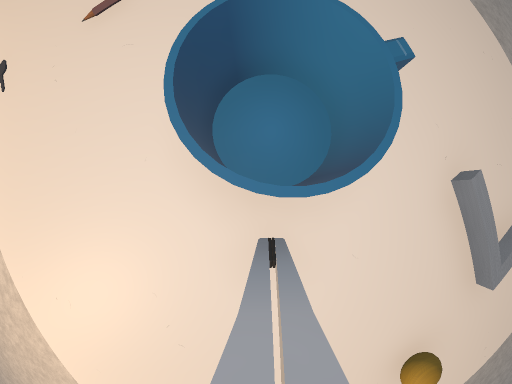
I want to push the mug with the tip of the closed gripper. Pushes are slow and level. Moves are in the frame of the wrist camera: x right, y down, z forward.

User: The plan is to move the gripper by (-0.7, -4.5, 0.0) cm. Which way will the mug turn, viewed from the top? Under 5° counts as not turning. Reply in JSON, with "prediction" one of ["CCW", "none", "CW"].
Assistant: {"prediction": "CW"}

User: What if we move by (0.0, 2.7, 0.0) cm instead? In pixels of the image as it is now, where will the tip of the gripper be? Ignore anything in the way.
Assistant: (270, 281)

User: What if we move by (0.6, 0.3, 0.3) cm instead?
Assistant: (280, 244)

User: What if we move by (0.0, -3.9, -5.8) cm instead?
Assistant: (280, 170)

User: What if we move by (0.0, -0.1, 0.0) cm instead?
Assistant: (271, 239)
